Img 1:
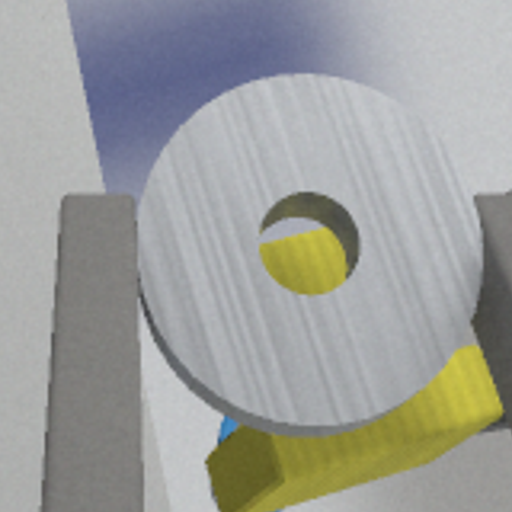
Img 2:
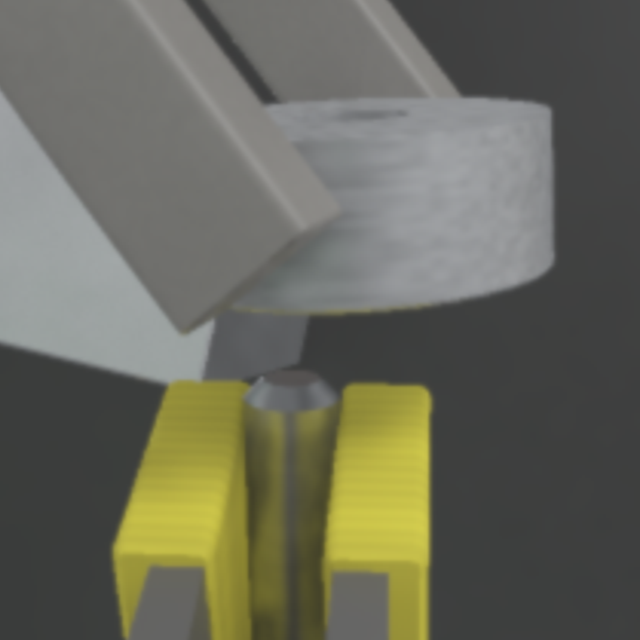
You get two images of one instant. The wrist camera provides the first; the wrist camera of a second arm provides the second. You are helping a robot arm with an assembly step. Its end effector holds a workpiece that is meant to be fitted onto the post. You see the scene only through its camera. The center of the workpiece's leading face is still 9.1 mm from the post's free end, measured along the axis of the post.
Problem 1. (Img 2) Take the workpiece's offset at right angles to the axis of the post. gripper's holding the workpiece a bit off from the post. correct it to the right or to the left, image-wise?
to the left
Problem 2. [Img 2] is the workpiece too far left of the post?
no
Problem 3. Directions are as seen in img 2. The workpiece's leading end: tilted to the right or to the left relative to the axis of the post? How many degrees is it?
right, 4°
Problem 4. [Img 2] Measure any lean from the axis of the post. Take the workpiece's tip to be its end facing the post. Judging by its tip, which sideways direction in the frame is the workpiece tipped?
Right
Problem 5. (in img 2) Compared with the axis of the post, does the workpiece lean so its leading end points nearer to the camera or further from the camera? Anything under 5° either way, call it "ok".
ok
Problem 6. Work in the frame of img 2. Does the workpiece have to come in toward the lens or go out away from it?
out
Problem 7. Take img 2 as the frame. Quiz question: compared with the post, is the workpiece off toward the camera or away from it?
Toward it
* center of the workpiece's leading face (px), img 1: [298, 265]
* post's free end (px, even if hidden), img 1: [296, 345]
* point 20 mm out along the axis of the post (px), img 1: [311, 297]
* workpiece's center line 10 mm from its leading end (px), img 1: [307, 245]
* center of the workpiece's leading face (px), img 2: [357, 267]
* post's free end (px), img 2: [291, 378]
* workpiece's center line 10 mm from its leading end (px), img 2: [351, 132]
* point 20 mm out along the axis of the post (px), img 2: [293, 117]
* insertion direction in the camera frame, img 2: [-0.05, 0.95, 0.31]
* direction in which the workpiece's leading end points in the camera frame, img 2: [0.01, 0.95, 0.30]
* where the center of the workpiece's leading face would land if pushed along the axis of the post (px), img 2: [355, 385]
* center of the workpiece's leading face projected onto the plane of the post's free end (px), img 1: [292, 288]
